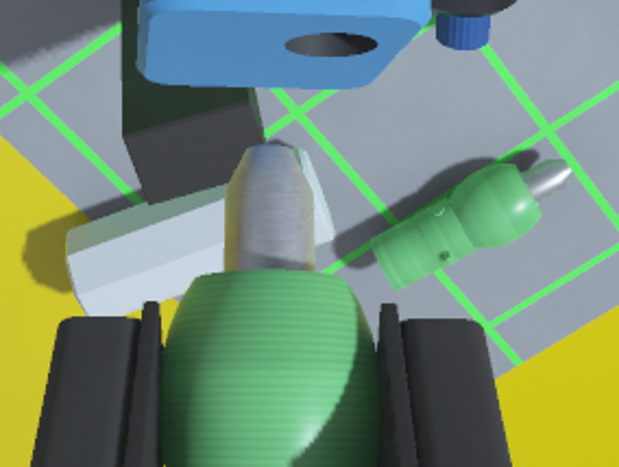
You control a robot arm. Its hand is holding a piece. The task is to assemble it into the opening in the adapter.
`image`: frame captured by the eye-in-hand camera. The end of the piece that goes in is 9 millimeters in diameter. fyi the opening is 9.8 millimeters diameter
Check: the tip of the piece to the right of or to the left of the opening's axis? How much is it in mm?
6.6 mm left
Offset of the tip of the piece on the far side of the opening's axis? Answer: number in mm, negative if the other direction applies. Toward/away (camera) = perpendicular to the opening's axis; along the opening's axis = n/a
0.4
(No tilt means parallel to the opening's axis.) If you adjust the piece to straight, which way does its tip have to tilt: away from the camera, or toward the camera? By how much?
Toward the camera, 4 degrees
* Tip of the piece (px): (268,150)
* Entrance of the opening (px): (331,45)
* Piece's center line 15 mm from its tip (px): (269,304)
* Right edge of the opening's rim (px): (378,45)
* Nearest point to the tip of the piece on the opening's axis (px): (333,149)
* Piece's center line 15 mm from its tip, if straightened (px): (269,305)
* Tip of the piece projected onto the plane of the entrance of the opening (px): (268,46)
